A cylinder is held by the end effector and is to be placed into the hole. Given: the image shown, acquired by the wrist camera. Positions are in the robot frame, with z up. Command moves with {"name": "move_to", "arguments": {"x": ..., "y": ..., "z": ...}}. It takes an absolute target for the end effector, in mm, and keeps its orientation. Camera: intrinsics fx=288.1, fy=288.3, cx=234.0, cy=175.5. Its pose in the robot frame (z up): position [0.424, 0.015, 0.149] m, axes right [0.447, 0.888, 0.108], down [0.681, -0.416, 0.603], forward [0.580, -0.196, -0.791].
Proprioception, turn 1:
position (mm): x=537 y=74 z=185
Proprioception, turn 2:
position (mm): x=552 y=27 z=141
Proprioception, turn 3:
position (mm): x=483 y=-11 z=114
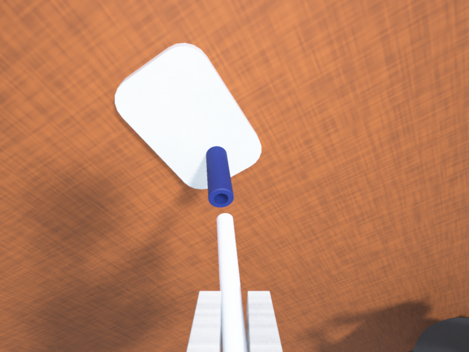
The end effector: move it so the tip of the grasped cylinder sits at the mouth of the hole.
{"name": "move_to", "arguments": {"x": 488, "y": -14, "z": 99}}
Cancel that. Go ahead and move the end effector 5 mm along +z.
{"name": "move_to", "arguments": {"x": 483, "y": -11, "z": 119}}
